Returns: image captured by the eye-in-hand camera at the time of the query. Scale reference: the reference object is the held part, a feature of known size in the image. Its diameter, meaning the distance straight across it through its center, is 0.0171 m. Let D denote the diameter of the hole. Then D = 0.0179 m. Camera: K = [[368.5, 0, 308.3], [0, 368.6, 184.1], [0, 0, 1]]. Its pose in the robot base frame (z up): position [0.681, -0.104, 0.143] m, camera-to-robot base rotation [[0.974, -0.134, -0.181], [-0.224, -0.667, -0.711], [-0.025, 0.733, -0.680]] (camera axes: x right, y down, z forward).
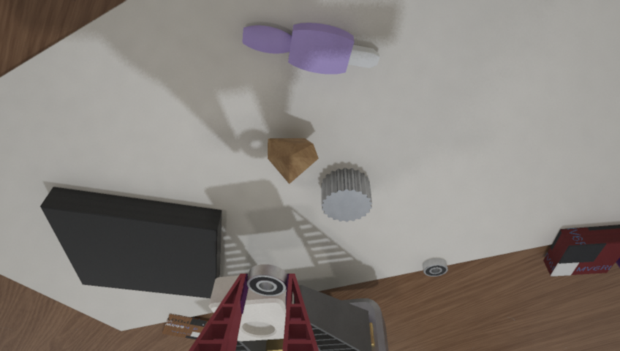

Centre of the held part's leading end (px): (268, 275)
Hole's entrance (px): (258, 329)
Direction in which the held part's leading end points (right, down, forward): [0.08, -0.69, 0.72]
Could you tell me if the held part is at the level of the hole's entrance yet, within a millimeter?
Yes
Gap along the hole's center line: 0.5 mm
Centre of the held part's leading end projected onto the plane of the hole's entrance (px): (268, 274)
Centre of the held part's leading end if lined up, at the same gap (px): (258, 330)
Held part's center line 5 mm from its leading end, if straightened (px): (267, 285)
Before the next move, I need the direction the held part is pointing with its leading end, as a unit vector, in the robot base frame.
[0.04, -0.06, -1.00]
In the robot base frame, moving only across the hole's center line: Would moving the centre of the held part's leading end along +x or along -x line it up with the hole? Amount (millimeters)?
21.7 mm -x
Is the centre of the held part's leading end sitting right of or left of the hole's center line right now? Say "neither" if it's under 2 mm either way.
neither
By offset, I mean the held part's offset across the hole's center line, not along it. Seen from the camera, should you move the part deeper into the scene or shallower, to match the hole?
Deeper
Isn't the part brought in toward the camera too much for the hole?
Yes
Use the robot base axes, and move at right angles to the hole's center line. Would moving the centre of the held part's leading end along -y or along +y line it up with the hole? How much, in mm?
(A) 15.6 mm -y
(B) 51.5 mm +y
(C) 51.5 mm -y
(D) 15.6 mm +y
C
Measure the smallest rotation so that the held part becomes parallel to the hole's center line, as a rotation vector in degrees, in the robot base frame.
[1, 2, 0]
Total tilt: 2°
